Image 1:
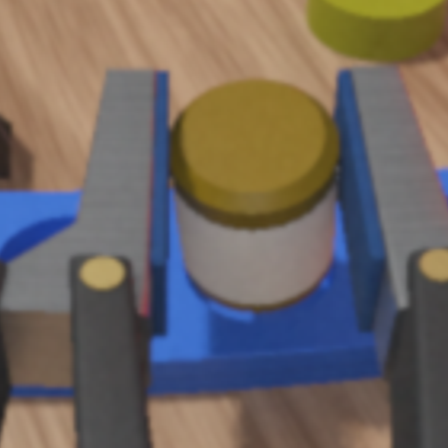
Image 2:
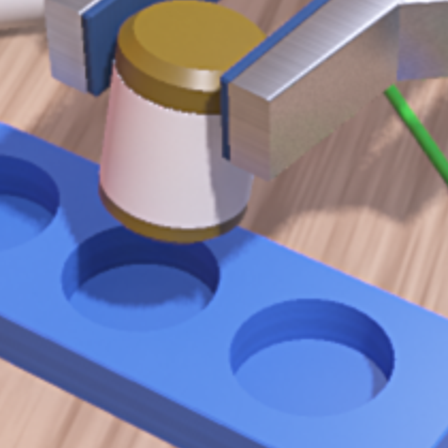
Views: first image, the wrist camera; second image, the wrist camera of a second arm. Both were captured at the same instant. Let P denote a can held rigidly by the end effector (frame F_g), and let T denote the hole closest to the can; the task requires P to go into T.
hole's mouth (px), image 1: (259, 263)
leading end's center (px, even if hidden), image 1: (258, 254)
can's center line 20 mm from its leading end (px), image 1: (254, 182)
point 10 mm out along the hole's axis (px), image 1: (262, 224)
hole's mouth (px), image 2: (140, 275)
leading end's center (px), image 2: (171, 205)
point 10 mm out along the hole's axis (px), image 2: (139, 227)
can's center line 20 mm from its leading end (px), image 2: (188, 98)
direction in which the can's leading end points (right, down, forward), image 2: [-0.16, 0.80, 0.58]
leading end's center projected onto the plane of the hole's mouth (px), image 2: (172, 255)
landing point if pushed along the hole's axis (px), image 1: (255, 294)

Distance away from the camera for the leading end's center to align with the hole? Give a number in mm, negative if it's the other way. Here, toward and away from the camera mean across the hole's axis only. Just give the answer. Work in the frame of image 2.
-4.5

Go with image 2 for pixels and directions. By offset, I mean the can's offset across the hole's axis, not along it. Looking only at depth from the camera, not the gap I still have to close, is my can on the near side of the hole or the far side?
It's on the far side.

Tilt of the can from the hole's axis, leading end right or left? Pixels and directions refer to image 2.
left

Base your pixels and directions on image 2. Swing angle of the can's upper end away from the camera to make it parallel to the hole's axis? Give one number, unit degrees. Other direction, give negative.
-4

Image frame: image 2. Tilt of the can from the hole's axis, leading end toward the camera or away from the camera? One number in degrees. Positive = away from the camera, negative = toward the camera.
-4

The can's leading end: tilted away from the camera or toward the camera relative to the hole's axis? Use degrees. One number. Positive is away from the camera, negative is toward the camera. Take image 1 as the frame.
9

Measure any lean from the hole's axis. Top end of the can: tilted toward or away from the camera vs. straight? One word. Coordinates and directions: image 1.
toward

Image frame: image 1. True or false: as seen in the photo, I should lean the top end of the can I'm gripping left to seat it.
False

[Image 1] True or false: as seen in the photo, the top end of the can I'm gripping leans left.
True
